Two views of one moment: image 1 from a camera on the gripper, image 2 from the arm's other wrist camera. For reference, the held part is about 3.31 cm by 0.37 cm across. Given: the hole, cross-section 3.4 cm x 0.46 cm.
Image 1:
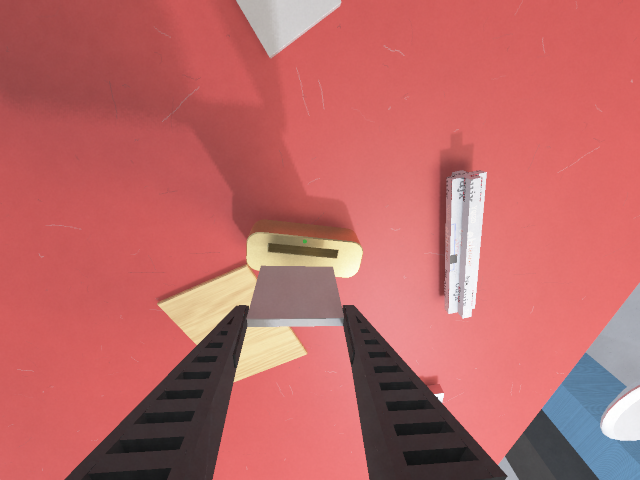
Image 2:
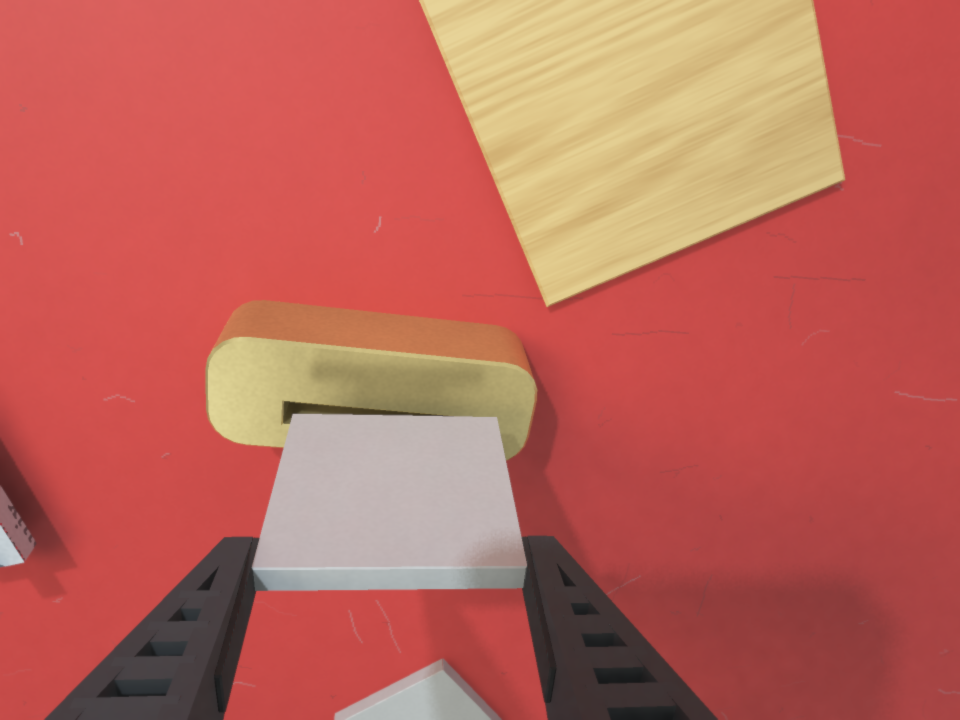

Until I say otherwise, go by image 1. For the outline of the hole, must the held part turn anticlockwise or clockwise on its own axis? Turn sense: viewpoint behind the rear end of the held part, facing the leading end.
Clockwise
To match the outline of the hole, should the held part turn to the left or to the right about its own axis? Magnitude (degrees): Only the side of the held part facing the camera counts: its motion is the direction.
Right, 5°
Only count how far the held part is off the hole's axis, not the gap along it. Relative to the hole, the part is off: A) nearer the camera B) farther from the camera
B
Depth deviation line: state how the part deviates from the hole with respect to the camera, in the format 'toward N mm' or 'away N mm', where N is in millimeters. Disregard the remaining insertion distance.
away 5 mm
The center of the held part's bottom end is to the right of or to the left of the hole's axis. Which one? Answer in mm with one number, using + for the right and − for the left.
-3
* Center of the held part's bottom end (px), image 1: (297, 269)
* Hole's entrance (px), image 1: (303, 250)
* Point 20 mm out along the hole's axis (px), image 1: (303, 273)
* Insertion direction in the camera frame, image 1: [-0.09, -0.44, 0.89]
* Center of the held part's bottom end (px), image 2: (396, 424)
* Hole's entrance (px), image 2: (380, 421)
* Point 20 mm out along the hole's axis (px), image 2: (376, 490)
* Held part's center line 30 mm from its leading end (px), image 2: (392, 550)
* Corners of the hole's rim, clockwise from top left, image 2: (283, 402), (476, 418), (472, 440), (282, 424)
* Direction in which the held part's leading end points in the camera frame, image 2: [-0.09, -0.46, 0.88]
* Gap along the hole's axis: 9 mm
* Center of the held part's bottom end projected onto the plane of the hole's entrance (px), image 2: (396, 397)
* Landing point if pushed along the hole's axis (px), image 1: (297, 259)
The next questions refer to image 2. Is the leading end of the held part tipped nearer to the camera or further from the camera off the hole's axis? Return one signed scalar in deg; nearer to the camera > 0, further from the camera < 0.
1
